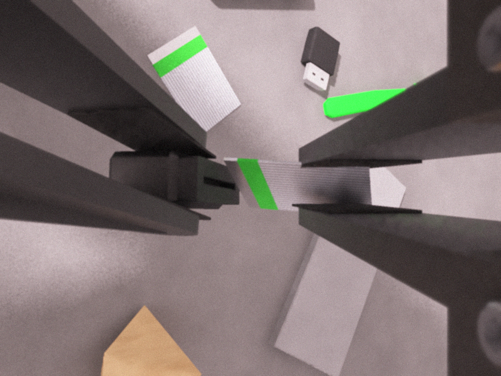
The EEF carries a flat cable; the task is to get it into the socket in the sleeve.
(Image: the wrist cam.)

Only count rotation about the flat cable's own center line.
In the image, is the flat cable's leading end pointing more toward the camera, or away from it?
away
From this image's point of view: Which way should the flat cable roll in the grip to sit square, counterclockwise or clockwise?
counterclockwise
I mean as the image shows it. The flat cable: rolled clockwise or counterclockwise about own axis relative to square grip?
clockwise
